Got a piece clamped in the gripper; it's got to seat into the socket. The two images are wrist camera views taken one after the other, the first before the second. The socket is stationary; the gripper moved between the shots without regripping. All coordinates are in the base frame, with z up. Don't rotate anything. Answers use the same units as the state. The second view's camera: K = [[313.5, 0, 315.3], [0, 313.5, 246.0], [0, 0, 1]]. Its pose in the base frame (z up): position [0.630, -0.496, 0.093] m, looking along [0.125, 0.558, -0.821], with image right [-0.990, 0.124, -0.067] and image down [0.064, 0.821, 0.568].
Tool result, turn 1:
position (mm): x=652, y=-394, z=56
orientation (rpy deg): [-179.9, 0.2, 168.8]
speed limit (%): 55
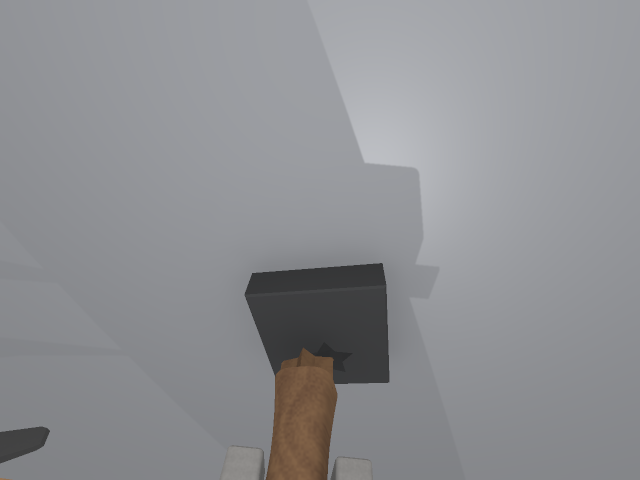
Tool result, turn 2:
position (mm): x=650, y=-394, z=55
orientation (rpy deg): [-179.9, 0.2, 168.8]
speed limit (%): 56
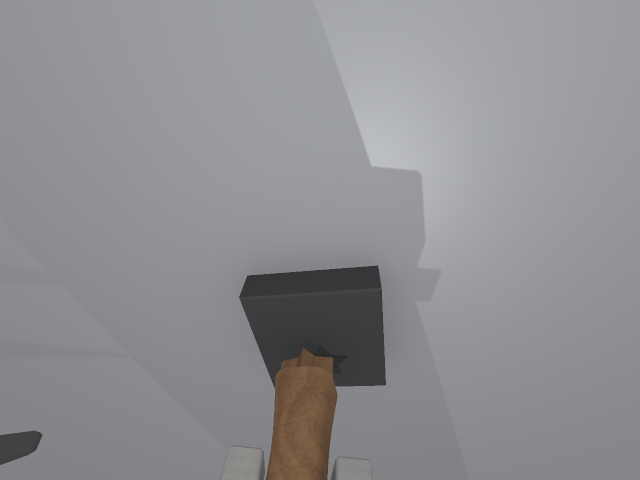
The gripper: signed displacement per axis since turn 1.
x=-2, y=0, z=-1

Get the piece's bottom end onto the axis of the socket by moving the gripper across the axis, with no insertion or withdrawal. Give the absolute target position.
x=646, y=-387, z=55
